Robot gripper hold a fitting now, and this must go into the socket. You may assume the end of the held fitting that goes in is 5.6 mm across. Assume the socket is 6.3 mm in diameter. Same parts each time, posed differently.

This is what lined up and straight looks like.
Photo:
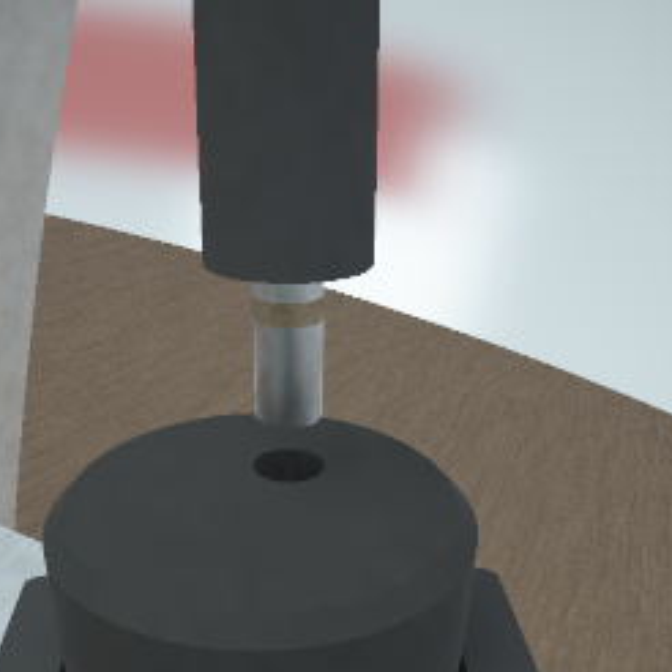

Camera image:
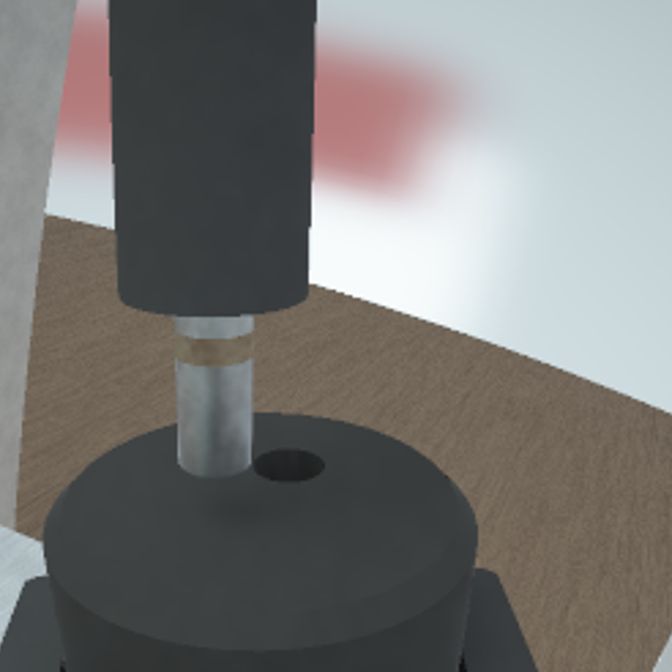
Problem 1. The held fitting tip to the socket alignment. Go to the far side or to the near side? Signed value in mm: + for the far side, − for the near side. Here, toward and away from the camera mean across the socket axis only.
8

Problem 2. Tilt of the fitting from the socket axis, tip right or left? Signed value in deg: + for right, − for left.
-2

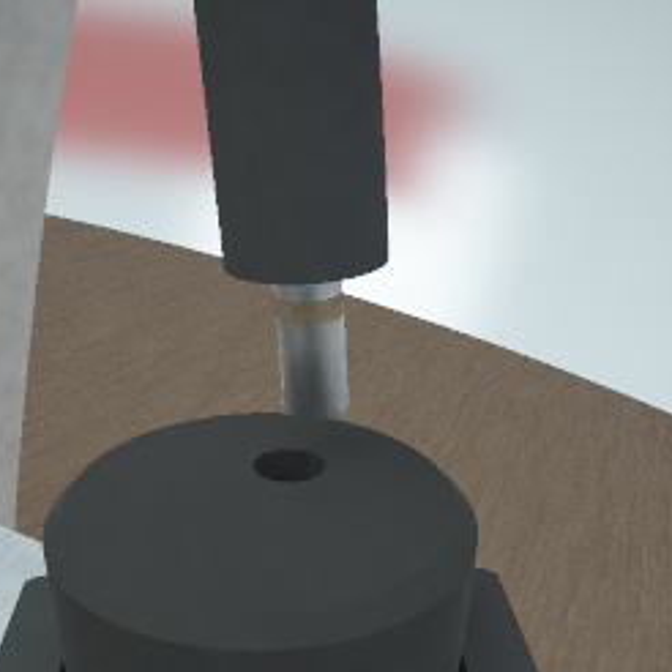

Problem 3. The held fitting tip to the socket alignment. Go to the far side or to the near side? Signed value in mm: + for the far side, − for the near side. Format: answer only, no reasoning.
-3

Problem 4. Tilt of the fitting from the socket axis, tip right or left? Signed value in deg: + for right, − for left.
4

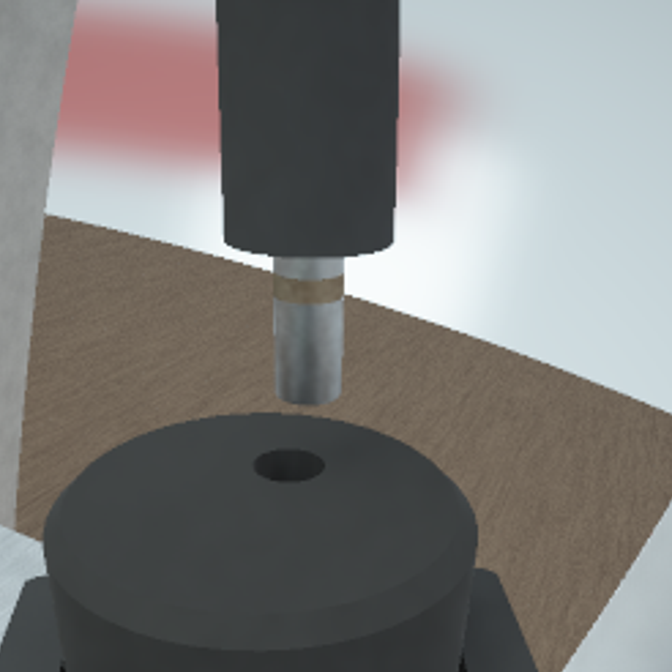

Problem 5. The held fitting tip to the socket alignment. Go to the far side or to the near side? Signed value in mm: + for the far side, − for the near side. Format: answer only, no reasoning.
-1

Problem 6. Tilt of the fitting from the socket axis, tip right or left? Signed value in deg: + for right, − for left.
0
